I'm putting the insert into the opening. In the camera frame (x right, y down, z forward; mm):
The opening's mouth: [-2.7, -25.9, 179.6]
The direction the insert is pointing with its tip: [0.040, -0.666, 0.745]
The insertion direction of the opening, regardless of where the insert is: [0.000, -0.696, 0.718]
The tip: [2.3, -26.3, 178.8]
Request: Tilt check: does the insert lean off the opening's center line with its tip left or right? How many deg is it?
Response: 2° right

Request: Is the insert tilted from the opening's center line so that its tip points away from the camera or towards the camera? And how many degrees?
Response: 2° away

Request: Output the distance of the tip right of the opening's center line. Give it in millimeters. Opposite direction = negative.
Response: 5.0

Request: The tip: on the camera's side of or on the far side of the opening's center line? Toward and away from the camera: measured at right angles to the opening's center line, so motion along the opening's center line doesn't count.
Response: camera's side
